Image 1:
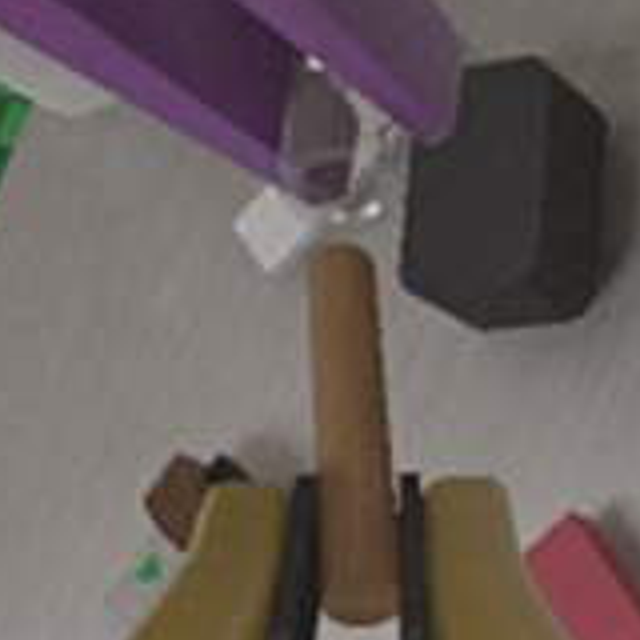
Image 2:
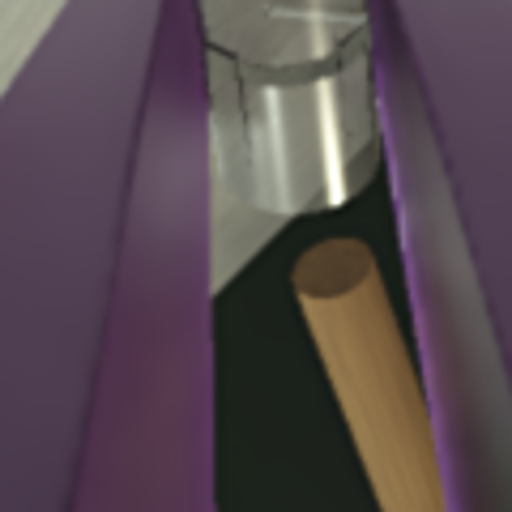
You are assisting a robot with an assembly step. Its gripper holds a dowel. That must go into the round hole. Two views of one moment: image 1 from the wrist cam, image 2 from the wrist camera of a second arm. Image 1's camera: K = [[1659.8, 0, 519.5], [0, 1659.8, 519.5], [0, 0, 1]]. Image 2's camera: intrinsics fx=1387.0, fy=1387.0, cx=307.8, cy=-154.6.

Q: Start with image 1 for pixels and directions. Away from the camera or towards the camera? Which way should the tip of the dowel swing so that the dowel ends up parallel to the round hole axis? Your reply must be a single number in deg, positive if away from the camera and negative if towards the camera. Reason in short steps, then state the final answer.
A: If it were straight, the dowel would be seen about 50° from end-on
It's seen about 40° from end-on
Its tail end leans 50 - 40 = 10° towards the camera, so its tip points away from the camera
Answer: -10
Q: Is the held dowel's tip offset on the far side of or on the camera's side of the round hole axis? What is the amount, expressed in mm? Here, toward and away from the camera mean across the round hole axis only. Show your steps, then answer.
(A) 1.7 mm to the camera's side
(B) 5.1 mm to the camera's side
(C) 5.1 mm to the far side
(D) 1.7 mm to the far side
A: Image 1: tip at (341, 269), round hole at (341, 192)
Image 2: tip at (332, 268), round hole at (298, 155)
Let g be the gap along the axis, d the offset away from image 1's camera, and s the offset to the right in image 1
s ≈ 0.6 mm
In image 1 it looks 7.3 mm out along the axis: 0.74 g + 0.67 d = 7.3
In image 2 it looks 9.2 mm out along the axis: 0.76 g - 0.45 d - 0.47 s = 9.2
Solving: g = 11.4 mm, d = -1.7 mm
Answer: A
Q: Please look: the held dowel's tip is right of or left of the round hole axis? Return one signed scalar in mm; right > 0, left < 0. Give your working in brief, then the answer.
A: Tip at (341, 269), round hole at (341, 192)
Gap along the axis ≈ 11.4 mm
Pushed straight in, it lands at (348, 180)
Its miss has a component of 6.0 px right
Scale that way ≈ 10.01 px/mm
Offset = 6.0 / 10.01 = 0.6 mm
Answer: 0.6
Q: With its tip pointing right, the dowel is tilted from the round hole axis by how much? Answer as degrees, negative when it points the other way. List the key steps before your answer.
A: Tip at (341, 269)
30 mm back along its center line: (356, 499)
If it were straight, that would be at (320, 536)
The difference has a component of 32.4 px right
At about 11.69 px/mm, that's 32.4 / 11.69 = 2.8 mm
Its tail end leans asin(2.8 / 30) = 5° that way, so its tip points left
Answer: -5
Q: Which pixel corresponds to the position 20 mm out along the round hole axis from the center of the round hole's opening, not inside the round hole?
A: (328, 350)
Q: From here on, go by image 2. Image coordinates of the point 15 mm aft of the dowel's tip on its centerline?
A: (380, 397)
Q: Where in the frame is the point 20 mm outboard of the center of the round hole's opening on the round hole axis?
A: (319, 337)
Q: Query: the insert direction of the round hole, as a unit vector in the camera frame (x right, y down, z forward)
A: [-0.08, -0.88, -0.48]
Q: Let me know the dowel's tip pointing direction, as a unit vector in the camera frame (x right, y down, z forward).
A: [-0.28, -0.86, -0.42]
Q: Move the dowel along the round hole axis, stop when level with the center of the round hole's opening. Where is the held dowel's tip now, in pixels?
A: (321, 159)
